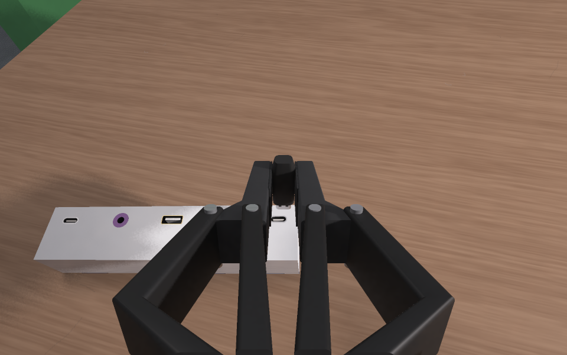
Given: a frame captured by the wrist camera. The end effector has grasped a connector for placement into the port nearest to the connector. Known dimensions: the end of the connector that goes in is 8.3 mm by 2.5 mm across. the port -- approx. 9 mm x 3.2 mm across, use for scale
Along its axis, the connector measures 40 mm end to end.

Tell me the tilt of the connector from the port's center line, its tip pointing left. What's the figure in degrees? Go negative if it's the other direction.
5
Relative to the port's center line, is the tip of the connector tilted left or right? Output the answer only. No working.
left
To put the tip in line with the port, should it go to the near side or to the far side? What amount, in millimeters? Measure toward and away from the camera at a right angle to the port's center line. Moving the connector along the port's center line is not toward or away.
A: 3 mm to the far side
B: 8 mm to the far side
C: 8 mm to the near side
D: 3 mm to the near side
A
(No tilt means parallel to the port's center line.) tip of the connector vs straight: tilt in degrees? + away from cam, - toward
-6°
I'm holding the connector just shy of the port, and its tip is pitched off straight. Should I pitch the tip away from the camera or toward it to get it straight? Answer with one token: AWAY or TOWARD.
AWAY
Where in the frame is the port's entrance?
(278, 219)
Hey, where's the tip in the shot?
(283, 207)
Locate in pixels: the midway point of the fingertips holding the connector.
(283, 178)
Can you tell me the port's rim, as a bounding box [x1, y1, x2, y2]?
[271, 216, 285, 221]
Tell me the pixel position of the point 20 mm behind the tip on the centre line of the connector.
(283, 185)
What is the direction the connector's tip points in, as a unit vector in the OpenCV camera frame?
[0.00, 0.63, 0.78]
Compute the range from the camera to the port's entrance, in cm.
20.3 cm
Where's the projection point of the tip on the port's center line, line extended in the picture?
(275, 204)
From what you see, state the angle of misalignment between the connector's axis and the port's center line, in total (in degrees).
8
